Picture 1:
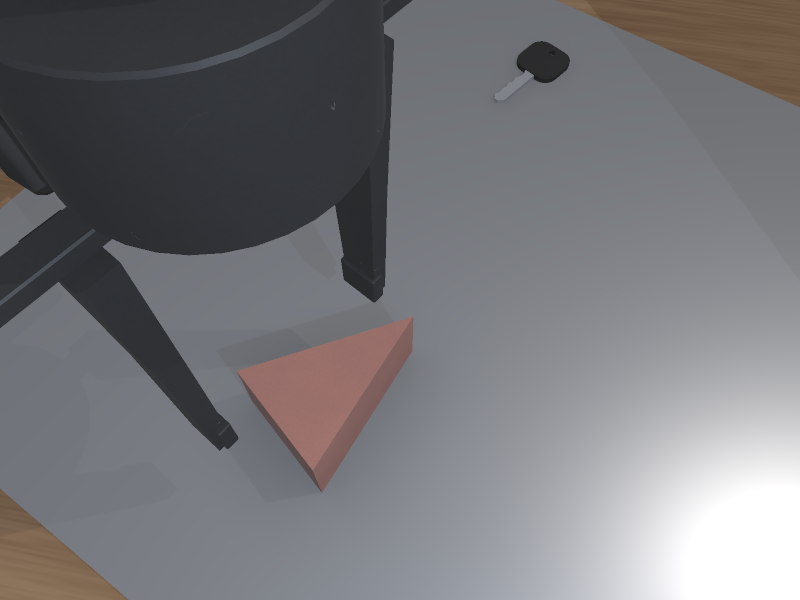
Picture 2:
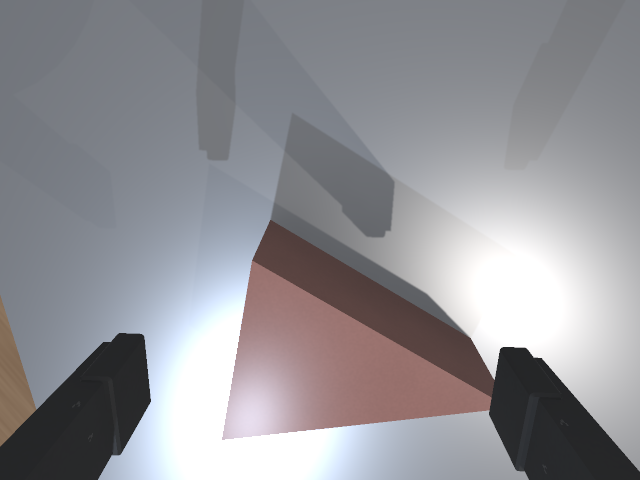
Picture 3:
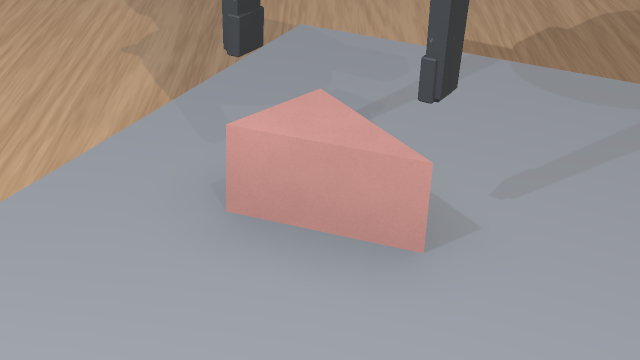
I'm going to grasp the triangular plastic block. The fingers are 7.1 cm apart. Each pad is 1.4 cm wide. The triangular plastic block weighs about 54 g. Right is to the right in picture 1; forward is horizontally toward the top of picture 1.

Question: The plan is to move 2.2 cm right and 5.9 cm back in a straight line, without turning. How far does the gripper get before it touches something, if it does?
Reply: All the way
